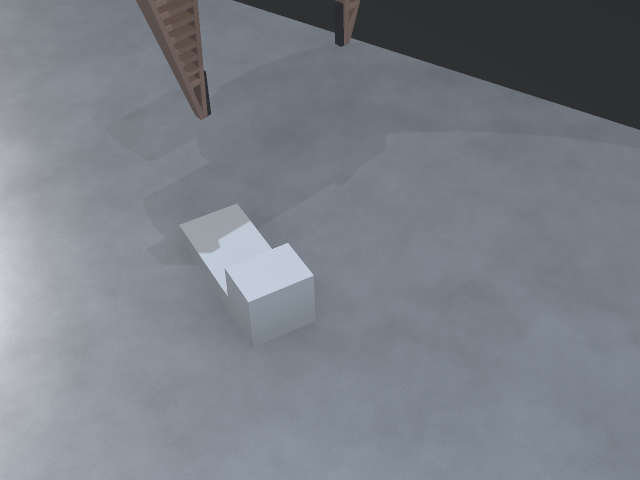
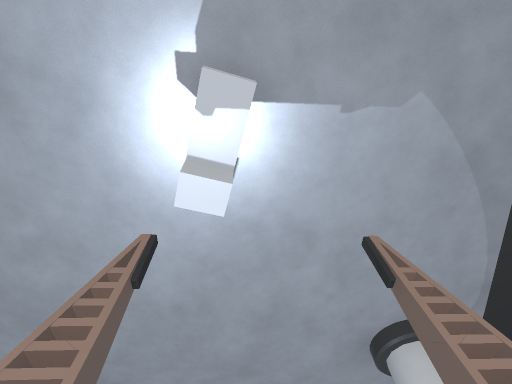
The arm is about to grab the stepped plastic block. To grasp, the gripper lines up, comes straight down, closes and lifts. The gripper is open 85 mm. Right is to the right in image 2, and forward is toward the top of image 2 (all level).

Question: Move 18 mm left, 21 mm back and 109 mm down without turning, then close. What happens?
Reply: It's held firmly, and lifts cleanly.

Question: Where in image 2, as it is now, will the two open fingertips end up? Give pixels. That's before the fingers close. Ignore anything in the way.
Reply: [174, 174] and [282, 177]

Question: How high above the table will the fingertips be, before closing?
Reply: 17 mm
